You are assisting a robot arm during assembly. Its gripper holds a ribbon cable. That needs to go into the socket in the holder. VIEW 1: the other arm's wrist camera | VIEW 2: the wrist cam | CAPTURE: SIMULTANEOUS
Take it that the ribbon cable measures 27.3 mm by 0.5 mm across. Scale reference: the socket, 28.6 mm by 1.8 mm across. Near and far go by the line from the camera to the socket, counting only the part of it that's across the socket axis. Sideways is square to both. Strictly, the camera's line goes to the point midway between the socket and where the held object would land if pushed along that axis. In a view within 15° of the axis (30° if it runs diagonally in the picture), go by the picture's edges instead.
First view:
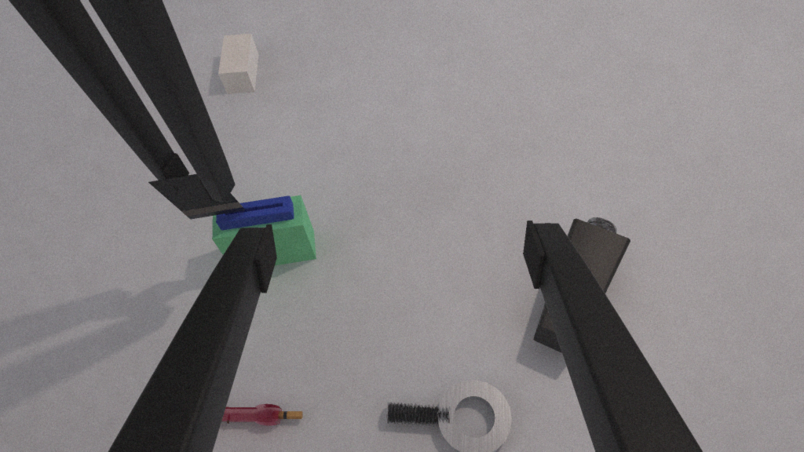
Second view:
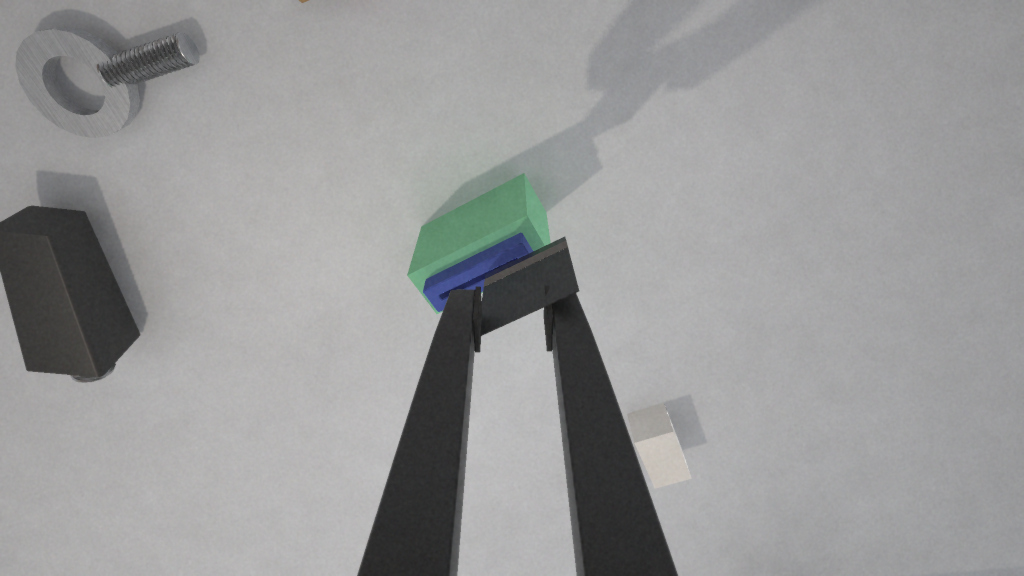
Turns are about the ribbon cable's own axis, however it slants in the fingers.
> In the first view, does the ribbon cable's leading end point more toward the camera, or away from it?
away
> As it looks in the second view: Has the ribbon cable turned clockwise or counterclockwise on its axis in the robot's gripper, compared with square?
counterclockwise
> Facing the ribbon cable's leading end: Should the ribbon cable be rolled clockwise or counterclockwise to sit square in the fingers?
counterclockwise
